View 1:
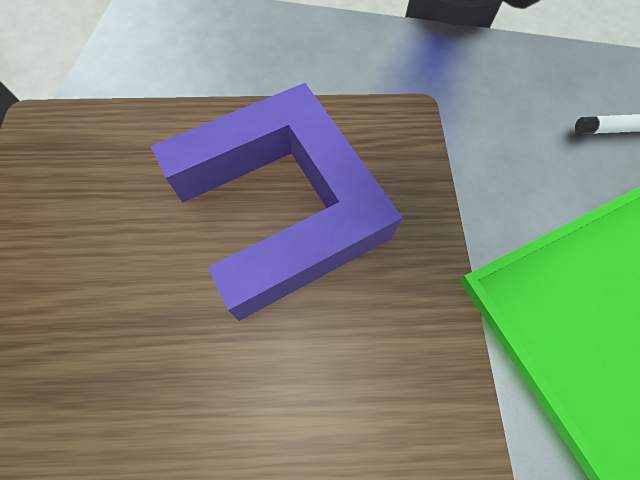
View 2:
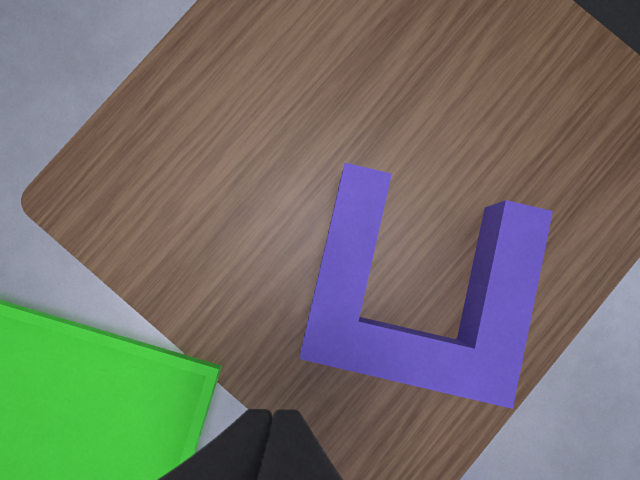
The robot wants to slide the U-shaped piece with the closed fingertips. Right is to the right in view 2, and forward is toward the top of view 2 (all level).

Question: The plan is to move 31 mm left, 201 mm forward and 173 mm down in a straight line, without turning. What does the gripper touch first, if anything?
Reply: Nothing
